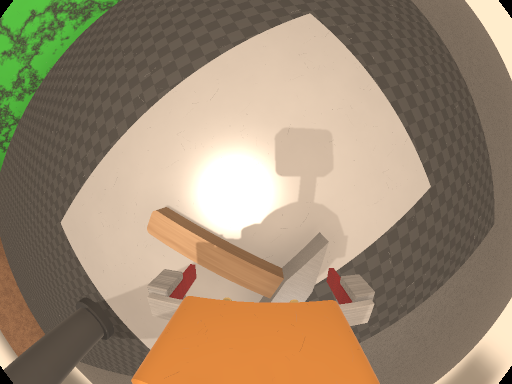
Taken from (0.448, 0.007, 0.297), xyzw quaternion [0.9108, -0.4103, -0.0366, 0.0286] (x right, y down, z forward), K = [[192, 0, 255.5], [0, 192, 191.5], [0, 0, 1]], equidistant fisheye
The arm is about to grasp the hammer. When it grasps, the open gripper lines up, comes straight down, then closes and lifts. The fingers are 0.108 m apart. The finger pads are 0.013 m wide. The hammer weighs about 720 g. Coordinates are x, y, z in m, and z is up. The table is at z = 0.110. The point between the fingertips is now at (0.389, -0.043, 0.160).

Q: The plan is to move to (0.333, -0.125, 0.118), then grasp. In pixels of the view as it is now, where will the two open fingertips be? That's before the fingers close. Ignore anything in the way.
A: (237, 323) and (325, 321)

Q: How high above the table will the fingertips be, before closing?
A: 0.008 m

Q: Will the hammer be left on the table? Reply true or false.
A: true

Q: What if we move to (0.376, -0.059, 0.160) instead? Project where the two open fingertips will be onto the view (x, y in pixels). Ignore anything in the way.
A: (202, 290) and (327, 293)

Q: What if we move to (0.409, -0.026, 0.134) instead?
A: (204, 231) and (322, 234)
